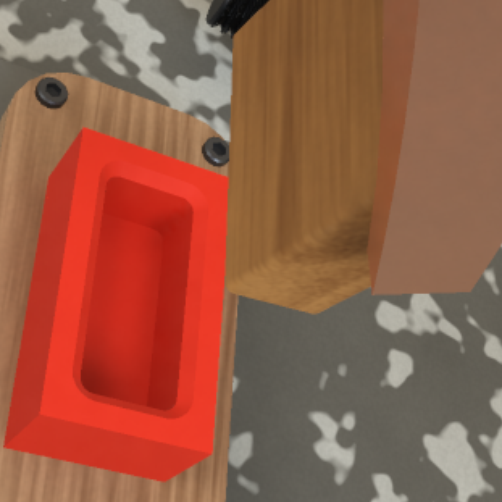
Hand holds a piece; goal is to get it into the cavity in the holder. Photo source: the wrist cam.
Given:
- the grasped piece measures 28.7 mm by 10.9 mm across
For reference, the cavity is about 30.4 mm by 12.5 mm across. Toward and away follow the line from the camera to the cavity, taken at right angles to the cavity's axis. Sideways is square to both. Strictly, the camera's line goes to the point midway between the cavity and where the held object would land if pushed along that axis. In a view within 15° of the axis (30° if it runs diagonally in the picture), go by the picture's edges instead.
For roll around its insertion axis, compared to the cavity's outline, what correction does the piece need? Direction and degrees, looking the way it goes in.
Clockwise 4°
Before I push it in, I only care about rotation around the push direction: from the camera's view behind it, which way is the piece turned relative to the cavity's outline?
Counterclockwise
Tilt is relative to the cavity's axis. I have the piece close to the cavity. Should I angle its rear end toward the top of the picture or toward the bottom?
Top
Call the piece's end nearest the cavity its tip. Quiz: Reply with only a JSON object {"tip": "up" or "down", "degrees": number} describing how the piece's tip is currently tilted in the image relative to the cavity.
{"tip": "up", "degrees": 5}
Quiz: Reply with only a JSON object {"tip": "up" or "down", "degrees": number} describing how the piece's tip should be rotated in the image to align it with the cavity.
{"tip": "down", "degrees": 5}
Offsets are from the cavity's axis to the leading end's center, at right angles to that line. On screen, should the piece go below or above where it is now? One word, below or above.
above
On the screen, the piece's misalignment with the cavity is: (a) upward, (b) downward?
(b) downward
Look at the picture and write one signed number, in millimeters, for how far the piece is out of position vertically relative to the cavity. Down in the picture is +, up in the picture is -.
+1 mm
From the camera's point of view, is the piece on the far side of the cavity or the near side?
The near side
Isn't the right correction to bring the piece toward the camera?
No
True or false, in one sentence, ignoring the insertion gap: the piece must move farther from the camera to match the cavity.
True, it must move farther from the camera.
